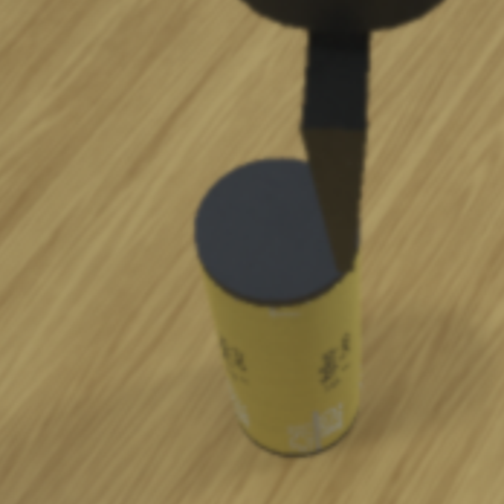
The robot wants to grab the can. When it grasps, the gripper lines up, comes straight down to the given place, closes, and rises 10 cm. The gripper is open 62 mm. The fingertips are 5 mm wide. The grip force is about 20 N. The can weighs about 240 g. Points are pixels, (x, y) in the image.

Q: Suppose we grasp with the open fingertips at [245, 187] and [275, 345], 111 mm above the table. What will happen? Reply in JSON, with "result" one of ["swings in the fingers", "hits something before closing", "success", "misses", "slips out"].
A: {"result": "success"}
